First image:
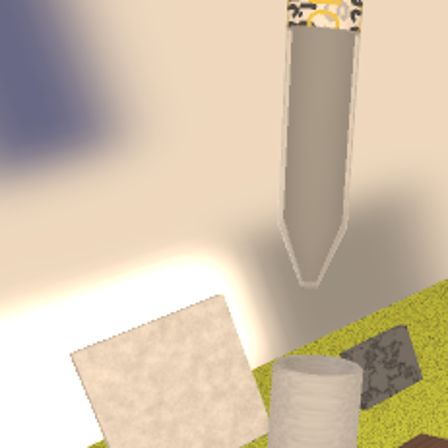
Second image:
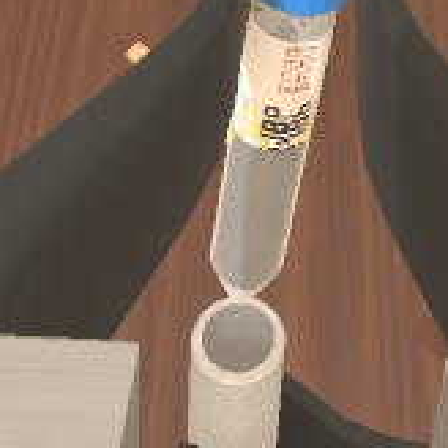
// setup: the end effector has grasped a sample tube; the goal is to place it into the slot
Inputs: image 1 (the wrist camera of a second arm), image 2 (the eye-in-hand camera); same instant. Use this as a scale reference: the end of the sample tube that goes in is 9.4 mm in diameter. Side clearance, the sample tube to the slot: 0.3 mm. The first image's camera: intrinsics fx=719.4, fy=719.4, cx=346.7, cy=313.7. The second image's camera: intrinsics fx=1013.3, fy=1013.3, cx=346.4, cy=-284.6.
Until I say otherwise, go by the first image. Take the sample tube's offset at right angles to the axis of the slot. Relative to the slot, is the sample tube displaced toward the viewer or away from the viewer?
Toward the viewer
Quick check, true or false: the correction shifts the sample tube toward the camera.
False
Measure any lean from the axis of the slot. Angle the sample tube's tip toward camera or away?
toward
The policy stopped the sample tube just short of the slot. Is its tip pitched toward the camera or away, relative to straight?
Its tip is pitched away from the camera.
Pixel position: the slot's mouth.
[318, 364]
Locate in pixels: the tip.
[308, 286]
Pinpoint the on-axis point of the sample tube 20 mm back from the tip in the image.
[317, 138]
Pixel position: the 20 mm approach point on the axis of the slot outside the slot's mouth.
[329, 224]
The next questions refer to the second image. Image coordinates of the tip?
[239, 295]
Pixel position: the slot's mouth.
[238, 336]
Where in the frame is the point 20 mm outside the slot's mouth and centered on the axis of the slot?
[244, 232]
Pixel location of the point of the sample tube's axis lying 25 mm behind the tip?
[263, 165]
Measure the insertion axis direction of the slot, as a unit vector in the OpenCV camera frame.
[-0.08, 0.92, 0.38]
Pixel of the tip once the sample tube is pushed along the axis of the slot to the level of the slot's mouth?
[235, 353]
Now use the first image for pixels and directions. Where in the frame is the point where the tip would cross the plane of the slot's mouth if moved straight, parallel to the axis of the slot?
[302, 364]
